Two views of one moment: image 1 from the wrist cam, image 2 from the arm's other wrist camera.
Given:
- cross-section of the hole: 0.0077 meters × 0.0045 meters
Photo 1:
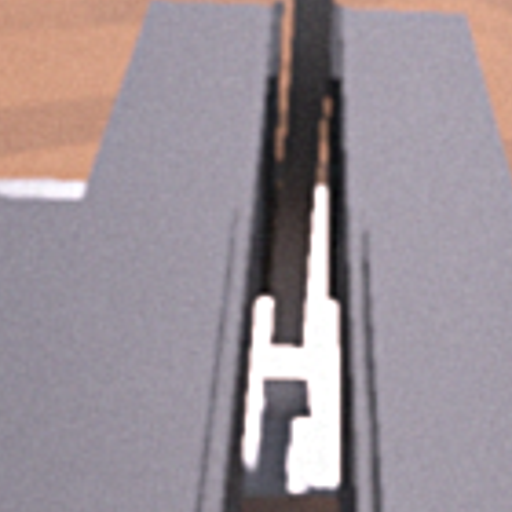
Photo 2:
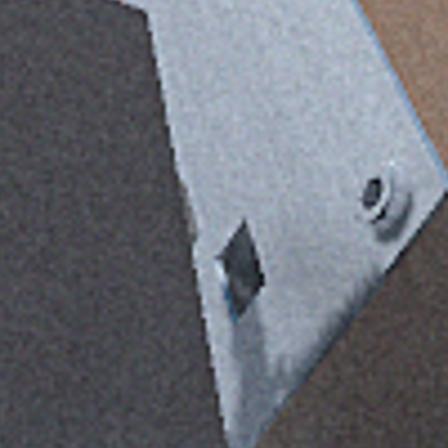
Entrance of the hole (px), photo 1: (286, 397)
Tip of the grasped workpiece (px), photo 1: (287, 330)
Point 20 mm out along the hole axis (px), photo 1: (293, 215)
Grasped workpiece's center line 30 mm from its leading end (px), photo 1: (308, 62)
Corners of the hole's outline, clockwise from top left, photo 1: (263, 376), (306, 377), (310, 418), (265, 417)
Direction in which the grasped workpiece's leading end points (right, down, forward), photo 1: [-0.06, 0.96, 0.27]
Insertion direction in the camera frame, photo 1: [-0.02, 0.97, 0.23]
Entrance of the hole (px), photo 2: (239, 271)
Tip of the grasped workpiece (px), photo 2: (179, 224)
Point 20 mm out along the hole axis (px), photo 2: (31, 205)
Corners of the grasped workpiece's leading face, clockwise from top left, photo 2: (184, 180), (200, 237), (174, 268), (160, 211)
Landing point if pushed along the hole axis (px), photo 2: (230, 240)
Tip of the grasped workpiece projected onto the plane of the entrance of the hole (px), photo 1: (285, 375)

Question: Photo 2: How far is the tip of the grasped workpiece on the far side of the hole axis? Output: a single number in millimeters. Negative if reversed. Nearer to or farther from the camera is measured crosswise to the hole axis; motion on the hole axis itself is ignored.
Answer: +3.4

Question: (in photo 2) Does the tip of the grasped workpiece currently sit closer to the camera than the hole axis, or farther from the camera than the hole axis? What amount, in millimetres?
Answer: Farther, 3.4 mm
